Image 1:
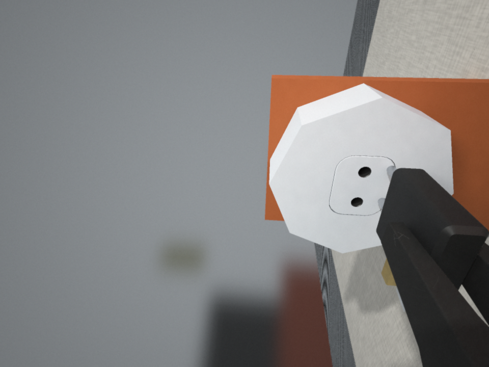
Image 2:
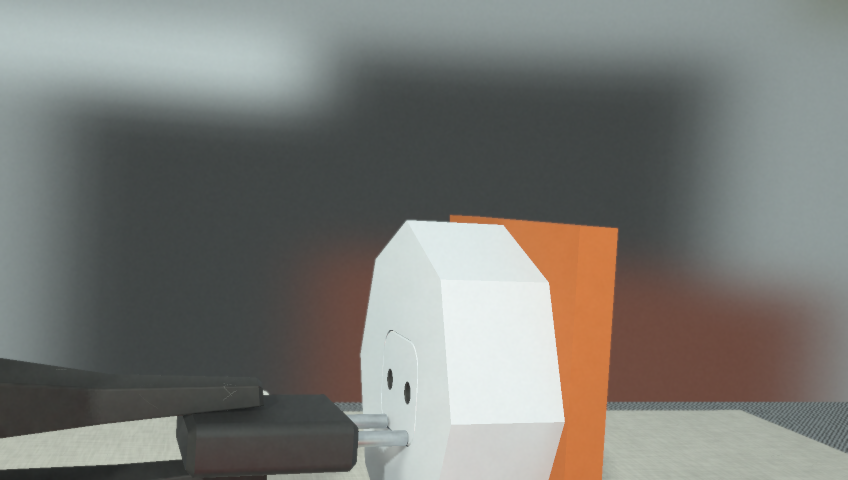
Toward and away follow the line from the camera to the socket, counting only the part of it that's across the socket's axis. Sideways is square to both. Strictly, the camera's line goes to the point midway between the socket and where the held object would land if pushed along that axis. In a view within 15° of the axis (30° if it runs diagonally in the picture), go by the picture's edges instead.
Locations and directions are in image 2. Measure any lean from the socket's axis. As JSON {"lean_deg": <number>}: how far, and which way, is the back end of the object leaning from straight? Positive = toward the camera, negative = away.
{"lean_deg": 3}
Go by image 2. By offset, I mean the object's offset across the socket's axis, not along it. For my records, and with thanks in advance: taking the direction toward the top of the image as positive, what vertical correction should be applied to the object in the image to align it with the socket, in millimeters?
+12 mm
